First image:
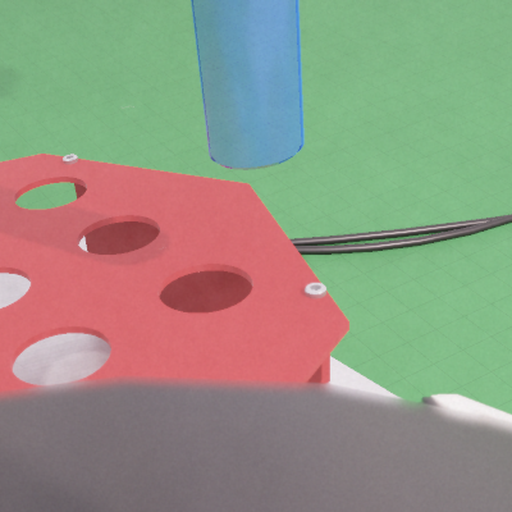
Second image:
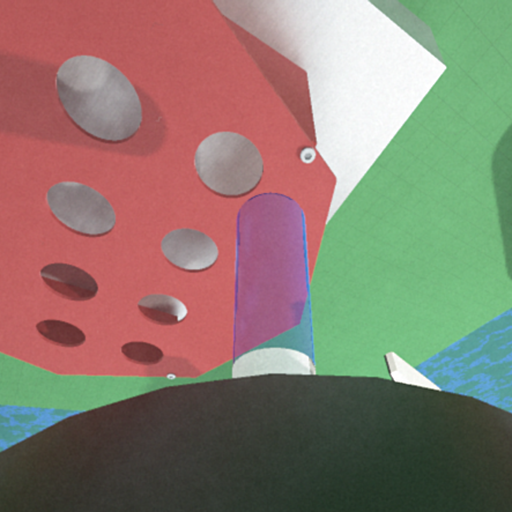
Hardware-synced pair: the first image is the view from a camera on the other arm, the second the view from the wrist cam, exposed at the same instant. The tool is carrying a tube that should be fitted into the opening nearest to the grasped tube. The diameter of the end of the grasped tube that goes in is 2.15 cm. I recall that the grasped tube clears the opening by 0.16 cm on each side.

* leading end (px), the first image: x=256, y=151
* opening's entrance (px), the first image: x=205, y=287
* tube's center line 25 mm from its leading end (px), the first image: x=247, y=32
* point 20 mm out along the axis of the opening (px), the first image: x=198, y=214
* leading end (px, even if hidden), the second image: x=270, y=221
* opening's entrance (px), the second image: x=229, y=167
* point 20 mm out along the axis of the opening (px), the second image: x=229, y=205
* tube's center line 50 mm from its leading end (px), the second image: x=273, y=356
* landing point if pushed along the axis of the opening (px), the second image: x=266, y=152
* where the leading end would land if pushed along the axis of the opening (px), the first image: x=262, y=284
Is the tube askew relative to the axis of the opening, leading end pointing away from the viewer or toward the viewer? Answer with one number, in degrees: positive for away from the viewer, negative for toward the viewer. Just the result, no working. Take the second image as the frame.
-2
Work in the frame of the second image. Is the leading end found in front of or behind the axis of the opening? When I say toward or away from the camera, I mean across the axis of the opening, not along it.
in front
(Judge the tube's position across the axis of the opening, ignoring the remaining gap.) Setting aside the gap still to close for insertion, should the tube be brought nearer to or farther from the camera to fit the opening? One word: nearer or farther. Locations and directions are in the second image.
farther
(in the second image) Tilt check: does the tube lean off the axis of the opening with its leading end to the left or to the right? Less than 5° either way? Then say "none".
none
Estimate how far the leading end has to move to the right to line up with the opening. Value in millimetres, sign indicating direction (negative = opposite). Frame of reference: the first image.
-14.6
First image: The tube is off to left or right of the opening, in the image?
Right
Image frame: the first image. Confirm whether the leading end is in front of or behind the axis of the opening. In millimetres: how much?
in front, 1.2 mm
